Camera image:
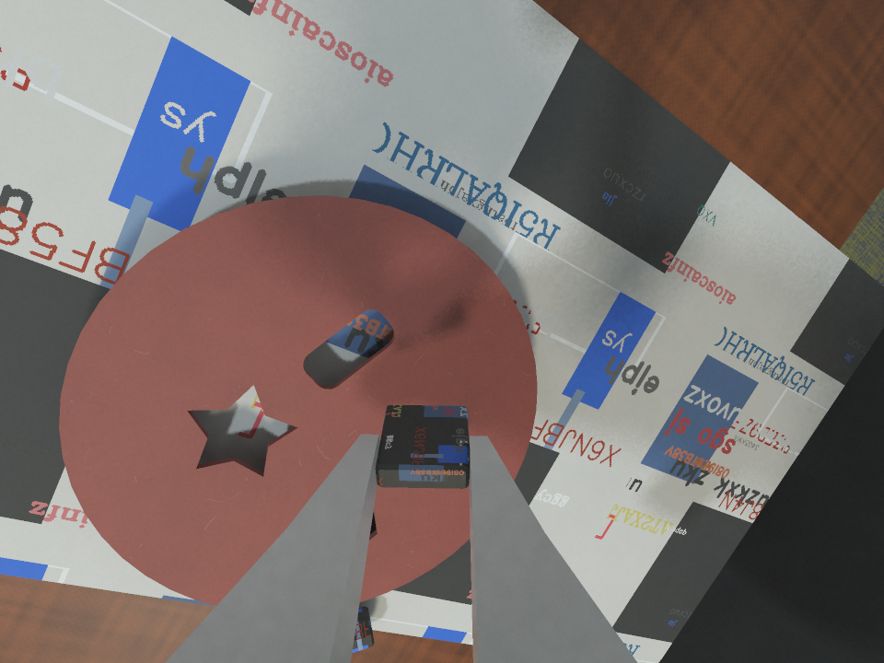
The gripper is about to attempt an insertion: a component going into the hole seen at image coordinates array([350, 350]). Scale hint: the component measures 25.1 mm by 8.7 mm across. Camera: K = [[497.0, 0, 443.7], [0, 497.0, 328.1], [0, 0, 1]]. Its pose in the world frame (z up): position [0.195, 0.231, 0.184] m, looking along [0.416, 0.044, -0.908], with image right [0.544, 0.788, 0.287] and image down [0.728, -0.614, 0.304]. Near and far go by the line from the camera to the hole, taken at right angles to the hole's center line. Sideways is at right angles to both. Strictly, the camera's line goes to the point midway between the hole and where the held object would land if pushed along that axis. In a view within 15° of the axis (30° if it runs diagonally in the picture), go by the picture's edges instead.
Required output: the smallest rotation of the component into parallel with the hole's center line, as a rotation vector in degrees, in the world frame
[-22, -1, 0]

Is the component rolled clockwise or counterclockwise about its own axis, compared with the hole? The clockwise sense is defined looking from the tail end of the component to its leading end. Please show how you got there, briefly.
Across its leading end, its midline runs from (390, 413) to (464, 414)
Matched to the hole, that would run from (397, 428) to (458, 398)
So it's rolled about 33° clockwise
=> Clockwise

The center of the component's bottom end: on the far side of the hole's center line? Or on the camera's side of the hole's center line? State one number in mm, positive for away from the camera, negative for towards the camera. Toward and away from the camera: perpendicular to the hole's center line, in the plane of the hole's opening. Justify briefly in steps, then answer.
Leading end at (427, 414), hole at (350, 350)
Gap along the axis ≈ 23.9 mm
Pushed straight in, it lands at (409, 383)
Its miss has a component of 55.2 px away from the camera
Scale that way ≈ 2.64 px/mm
Offset = 55.2 / 2.64 = 20.9 mm
=> 20.9

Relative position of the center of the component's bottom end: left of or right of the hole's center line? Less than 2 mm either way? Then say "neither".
Right

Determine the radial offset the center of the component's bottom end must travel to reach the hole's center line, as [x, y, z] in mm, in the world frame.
[-23.7, -8.2, 0.0]

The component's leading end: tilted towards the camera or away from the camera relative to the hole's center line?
Towards

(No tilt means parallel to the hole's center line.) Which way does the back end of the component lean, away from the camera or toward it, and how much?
Away from the camera, 6 degrees.

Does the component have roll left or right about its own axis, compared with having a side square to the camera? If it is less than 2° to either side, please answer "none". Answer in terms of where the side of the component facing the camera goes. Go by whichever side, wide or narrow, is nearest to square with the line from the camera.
Left

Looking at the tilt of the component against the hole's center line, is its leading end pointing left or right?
Right

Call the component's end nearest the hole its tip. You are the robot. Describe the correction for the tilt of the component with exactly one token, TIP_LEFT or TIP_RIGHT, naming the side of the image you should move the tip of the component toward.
TIP_LEFT

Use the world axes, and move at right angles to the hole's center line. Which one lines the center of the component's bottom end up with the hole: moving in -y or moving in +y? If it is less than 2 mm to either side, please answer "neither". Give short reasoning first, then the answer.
Move right ≈ -13.9 mm, along [0.25, 0.97, 0.00]
Move away from the camera ≈ -20.9 mm, along [0.97, -0.25, 0.00]
y: -13.9 × 0.97 + -20.9 × -0.25 = -8.3 mm
=> -y

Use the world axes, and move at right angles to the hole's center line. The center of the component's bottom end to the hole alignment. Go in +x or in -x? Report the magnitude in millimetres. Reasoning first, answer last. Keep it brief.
Move right ≈ -13.9 mm, along [0.25, 0.97, 0.00]
Move away from the camera ≈ -20.9 mm, along [0.97, -0.25, 0.00]
x: -13.9 × 0.25 + -20.9 × 0.97 = -23.7 mm
=> -x, 23.7 mm
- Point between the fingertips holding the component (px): (424, 445)
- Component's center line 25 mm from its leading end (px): (422, 476)
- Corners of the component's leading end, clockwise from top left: (389, 405), (464, 406), (464, 422), (390, 421)
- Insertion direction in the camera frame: [-0.29, -0.30, 0.91]
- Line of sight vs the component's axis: 41°
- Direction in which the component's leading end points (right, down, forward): [0.02, -0.52, 0.85]
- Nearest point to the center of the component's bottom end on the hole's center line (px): (359, 378)
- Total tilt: 22°
